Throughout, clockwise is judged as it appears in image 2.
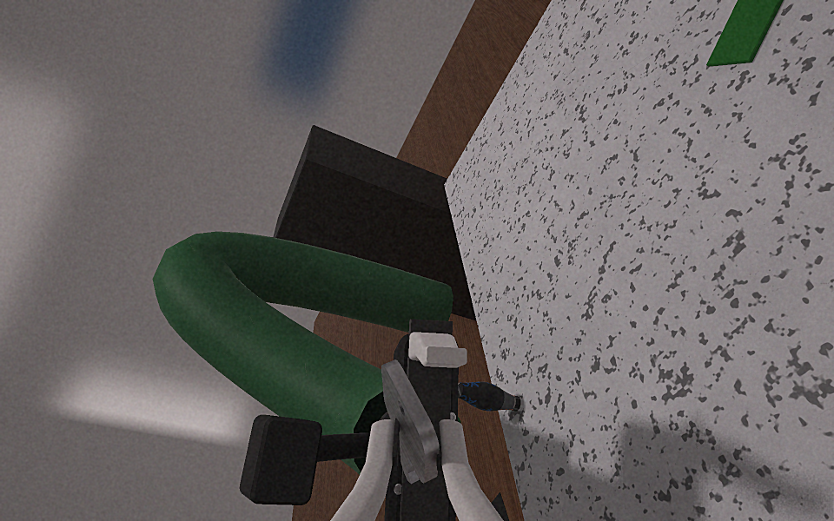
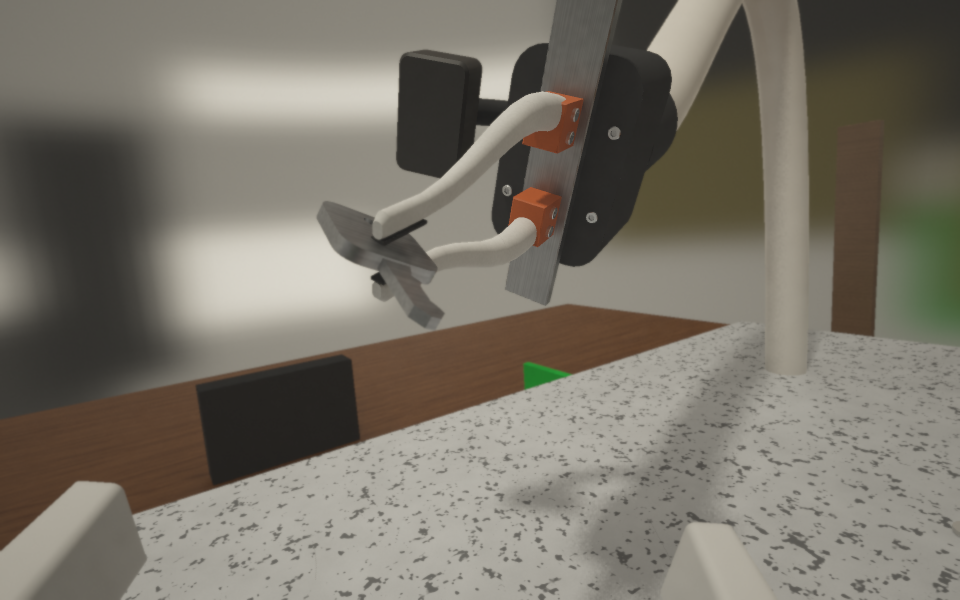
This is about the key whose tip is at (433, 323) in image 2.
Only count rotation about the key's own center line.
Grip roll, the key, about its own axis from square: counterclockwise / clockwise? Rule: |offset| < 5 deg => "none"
clockwise
